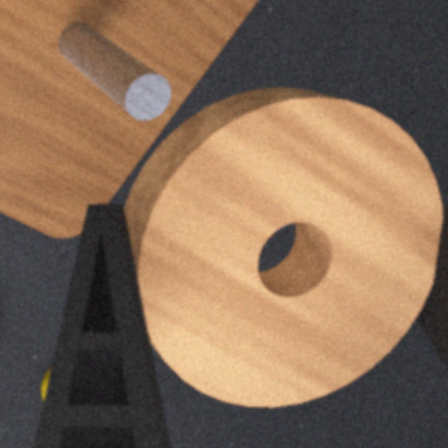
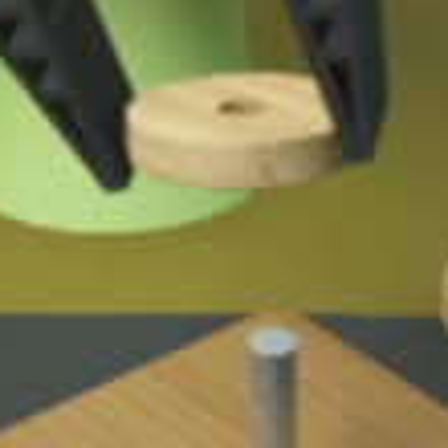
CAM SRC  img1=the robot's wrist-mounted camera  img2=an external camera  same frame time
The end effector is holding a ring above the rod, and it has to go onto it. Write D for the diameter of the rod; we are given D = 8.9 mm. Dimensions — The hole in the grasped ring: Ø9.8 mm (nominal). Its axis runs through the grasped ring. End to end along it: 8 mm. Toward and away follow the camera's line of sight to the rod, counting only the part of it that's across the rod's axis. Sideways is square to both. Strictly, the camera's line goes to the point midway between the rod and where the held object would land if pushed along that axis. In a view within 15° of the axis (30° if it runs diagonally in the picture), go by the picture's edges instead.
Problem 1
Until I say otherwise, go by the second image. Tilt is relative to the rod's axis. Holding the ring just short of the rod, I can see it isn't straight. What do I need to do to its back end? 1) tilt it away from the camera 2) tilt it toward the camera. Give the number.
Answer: 2
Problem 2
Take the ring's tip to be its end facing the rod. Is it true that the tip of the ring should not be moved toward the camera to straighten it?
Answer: Yes
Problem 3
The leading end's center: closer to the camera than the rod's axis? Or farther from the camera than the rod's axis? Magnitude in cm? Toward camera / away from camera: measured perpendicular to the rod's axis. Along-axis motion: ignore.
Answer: 0.4 cm closer
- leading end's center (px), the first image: (261, 237)
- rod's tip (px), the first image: (148, 97)
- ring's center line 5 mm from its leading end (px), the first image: (282, 251)
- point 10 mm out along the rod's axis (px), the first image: (173, 117)
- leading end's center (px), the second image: (247, 151)
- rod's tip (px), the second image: (272, 341)
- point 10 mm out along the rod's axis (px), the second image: (271, 295)
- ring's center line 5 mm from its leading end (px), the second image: (245, 123)
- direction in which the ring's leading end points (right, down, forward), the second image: [0.02, 0.93, 0.37]
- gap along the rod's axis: 4.2 cm
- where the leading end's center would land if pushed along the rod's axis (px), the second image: (251, 352)
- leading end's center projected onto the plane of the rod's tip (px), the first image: (132, 122)
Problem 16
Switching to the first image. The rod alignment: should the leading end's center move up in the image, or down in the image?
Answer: up
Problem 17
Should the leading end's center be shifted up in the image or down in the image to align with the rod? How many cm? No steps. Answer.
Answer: 0.5 cm up
